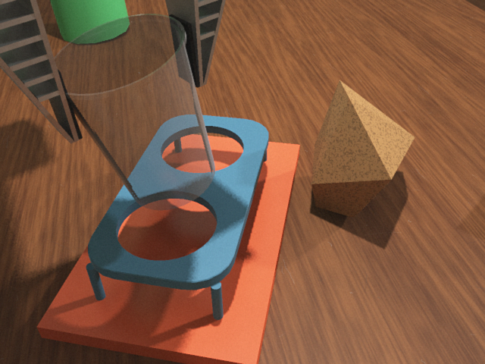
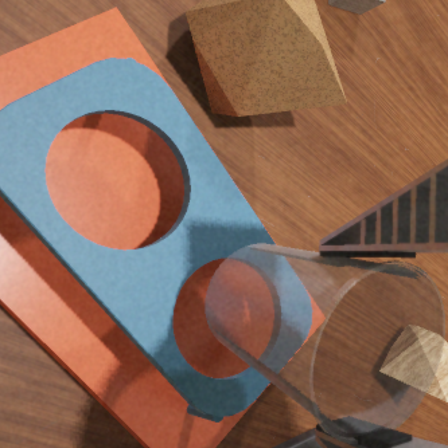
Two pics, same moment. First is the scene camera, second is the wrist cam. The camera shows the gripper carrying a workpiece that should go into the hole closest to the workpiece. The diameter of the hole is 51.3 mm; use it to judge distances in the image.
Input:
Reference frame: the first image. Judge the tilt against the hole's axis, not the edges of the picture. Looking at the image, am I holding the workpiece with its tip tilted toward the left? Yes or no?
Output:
No
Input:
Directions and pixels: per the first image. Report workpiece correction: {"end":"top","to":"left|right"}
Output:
{"end":"top","to":"right"}
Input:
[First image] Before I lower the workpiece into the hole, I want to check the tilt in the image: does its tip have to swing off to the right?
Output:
No
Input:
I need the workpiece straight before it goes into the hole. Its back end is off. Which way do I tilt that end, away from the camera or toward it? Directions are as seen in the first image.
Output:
Away from the camera.
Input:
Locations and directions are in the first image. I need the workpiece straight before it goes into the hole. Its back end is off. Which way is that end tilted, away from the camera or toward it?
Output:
Toward the camera.
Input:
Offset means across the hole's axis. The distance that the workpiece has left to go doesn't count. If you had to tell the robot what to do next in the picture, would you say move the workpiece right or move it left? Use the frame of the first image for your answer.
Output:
I'd say move it left.
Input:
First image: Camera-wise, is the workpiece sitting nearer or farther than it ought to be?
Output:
farther
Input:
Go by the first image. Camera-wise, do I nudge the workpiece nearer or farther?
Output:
nearer
